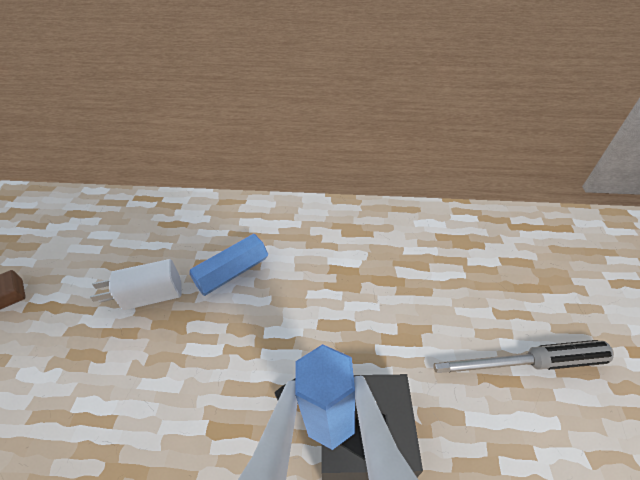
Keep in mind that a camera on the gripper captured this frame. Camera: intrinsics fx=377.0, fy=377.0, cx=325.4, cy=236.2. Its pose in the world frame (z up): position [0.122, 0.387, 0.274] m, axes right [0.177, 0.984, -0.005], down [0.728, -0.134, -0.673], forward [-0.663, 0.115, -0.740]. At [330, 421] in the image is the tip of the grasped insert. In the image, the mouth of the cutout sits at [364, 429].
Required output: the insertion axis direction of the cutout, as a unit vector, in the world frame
[0.00, 0.00, -1.00]
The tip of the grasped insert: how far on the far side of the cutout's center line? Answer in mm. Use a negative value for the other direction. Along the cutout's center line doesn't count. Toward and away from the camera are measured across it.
-6
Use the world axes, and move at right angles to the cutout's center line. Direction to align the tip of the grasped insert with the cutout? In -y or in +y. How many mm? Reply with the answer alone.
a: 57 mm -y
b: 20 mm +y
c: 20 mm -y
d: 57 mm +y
b
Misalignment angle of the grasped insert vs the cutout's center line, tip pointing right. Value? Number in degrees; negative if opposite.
+2.5
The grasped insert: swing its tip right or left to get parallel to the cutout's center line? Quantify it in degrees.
Left, 2.5 degrees
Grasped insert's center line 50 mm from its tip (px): [325, 387]
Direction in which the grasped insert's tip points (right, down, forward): [0.05, 0.66, 0.75]
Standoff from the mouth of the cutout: 25 mm
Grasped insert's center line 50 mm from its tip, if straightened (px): [331, 386]
